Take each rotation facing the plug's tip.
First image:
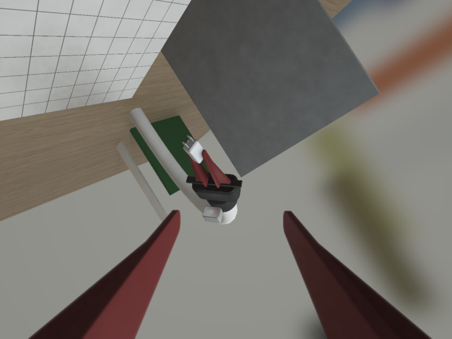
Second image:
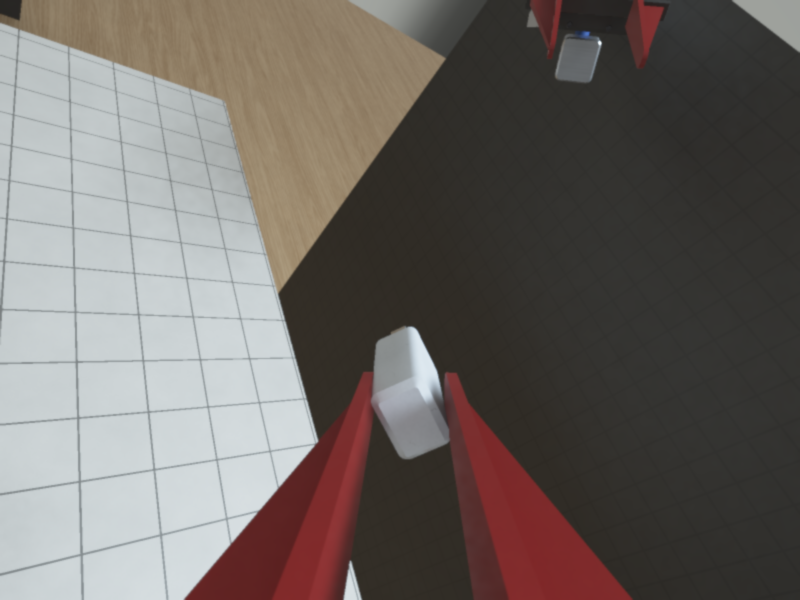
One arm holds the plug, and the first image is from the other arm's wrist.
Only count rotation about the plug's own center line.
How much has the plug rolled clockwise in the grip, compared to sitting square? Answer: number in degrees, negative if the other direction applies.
25.3

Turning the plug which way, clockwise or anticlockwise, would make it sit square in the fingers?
anticlockwise
